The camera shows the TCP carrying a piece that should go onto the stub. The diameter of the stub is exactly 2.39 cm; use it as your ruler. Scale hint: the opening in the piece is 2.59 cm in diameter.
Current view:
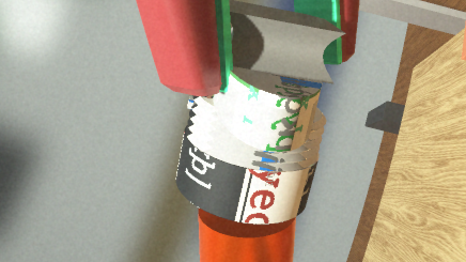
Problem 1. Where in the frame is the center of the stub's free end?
[247, 210]
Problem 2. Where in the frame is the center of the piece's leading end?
[241, 189]
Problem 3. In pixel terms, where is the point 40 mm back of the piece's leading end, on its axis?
[276, 27]
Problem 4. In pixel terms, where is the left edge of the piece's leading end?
[176, 177]
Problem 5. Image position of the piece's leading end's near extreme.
[241, 223]
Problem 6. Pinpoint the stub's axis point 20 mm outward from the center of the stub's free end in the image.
[248, 137]
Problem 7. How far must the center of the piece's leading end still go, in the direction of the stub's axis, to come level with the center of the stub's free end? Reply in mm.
6.6 mm
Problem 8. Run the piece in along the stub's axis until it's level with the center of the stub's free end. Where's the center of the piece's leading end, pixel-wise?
[241, 212]
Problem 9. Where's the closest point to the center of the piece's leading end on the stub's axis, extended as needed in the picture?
[247, 187]
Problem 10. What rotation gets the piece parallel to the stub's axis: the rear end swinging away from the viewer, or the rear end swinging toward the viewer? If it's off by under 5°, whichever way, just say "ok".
ok
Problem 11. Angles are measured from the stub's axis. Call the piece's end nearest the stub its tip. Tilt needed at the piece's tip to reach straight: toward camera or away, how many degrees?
Away, 2.8°
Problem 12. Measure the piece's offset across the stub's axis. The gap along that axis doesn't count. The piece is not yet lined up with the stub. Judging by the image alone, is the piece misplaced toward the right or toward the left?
Toward the left
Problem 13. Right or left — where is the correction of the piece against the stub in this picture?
Right
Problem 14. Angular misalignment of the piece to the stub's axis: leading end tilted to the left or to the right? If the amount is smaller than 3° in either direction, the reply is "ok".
left
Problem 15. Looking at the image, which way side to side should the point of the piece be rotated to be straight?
Right
